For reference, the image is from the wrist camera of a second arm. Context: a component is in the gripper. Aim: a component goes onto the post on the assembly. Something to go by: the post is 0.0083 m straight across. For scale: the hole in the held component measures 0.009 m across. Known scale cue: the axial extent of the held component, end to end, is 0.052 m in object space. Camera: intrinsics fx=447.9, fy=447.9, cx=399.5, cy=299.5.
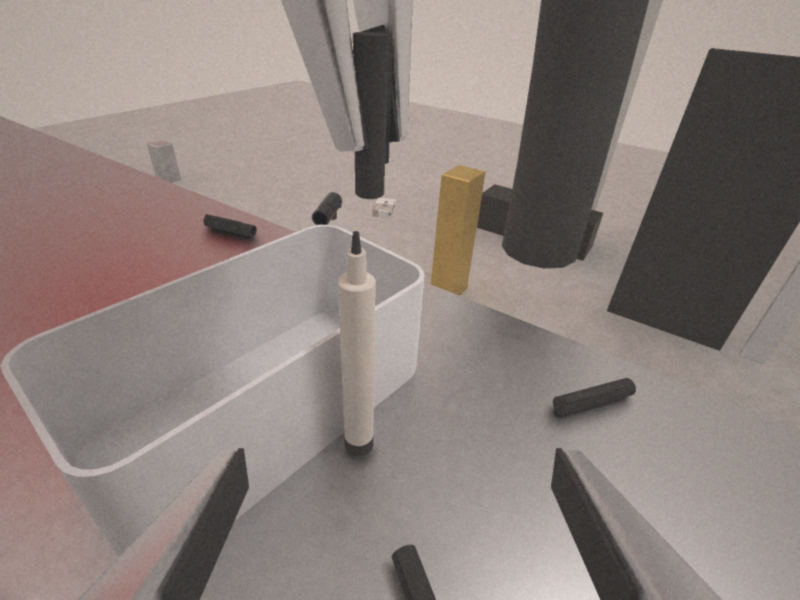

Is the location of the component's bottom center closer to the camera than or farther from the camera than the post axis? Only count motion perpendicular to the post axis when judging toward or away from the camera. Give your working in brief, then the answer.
Bottom at [369, 193], post at [355, 232]
Gap along the axis ≈ 10.8 mm
Pushed straight on, it lands at [369, 220]
Its miss has a component of 12.4 px farther from the camera
Scale that way ≈ 1.18 px/mm
Offset = 12.4 / 1.18 = 10.5 mm
Answer: Farther
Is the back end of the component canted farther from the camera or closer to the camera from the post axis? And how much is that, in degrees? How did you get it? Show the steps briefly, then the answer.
If it were straight, the component would be seen about 67° from end-on
It's seen about 67° from end-on
Its back end leans 67 - 67 = 0°
Answer: 0°
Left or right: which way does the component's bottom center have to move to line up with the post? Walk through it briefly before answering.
Bottom at [369, 193], post at [355, 232]
Gap along the axis ≈ 10.8 mm
Pushed straight on, it lands at [369, 220]
Its miss has a component of 13.7 px right
Scale that way ≈ 2.63 px/mm
Offset = 13.7 / 2.63 = 5.2 mm
Answer: Left
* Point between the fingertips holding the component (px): [372, 145]
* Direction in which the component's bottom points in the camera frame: [-0.04, 0.81, 0.58]
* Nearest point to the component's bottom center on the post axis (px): [355, 205]
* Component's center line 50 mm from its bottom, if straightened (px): [370, 41]
